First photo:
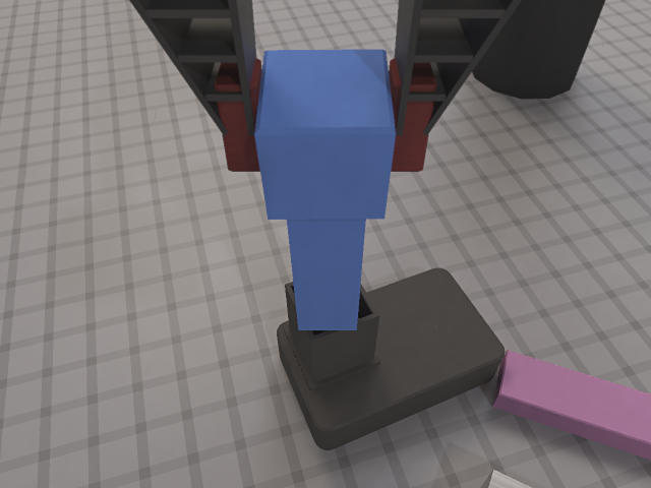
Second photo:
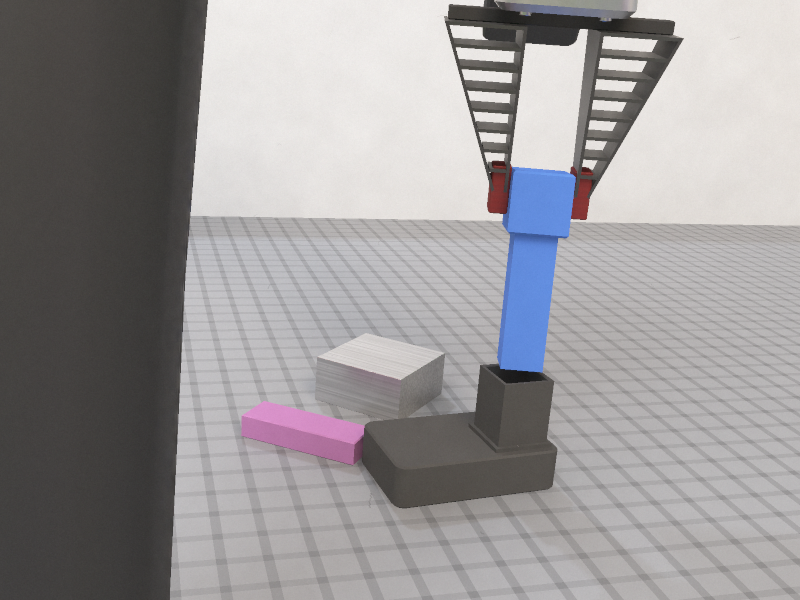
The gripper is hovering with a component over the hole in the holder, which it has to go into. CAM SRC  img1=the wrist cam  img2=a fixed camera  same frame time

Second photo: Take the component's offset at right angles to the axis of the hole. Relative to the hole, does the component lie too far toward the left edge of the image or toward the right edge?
It lies too far toward the right edge.

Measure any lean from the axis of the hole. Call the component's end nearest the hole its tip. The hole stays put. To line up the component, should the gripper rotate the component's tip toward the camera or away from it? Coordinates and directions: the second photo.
Rotate the tip 5° away from the camera.

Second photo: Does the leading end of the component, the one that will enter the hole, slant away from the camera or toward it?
toward

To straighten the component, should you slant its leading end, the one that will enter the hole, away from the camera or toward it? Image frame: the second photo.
away

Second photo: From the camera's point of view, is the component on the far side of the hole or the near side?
The far side

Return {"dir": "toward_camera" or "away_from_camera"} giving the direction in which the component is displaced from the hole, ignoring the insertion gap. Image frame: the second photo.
{"dir": "away_from_camera"}

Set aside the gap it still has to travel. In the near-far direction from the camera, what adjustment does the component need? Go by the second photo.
Move it nearer the camera.
